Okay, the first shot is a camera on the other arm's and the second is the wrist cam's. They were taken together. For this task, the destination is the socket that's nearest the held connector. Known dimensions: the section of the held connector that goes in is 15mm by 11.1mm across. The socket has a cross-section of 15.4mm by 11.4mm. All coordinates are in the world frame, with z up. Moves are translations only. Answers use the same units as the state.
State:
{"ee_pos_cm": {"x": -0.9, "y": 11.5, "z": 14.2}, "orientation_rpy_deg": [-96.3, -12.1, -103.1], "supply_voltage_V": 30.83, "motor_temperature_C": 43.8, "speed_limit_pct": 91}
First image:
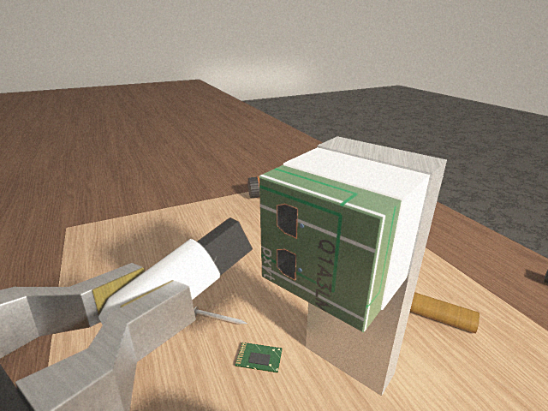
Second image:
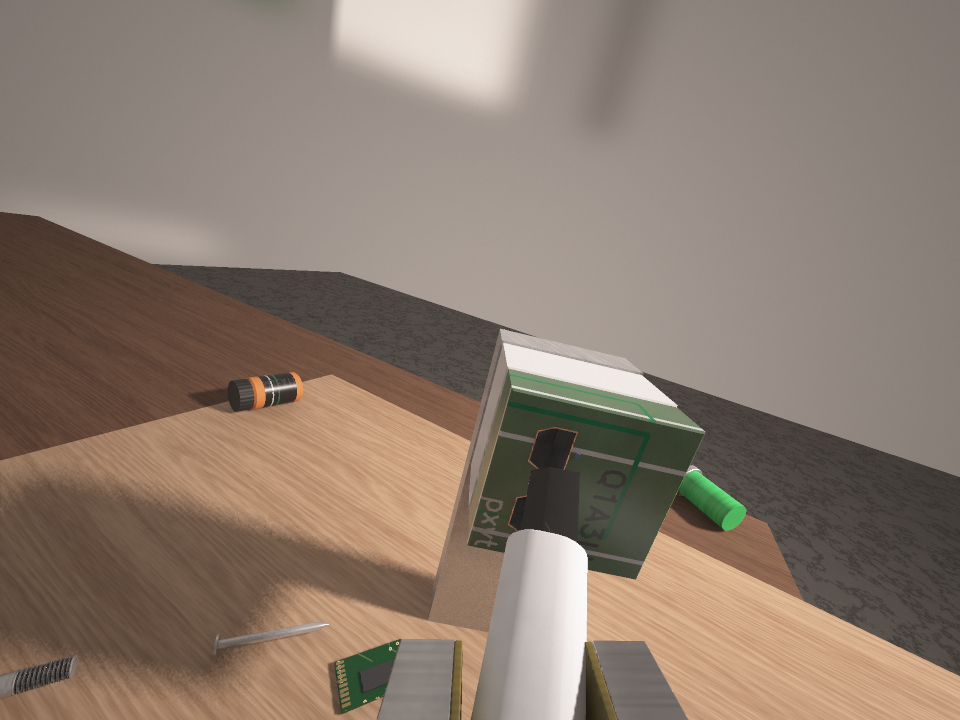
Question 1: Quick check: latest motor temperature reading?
43.8 C
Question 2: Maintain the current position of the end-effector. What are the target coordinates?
{"x": -0.9, "y": 11.5, "z": 14.2}
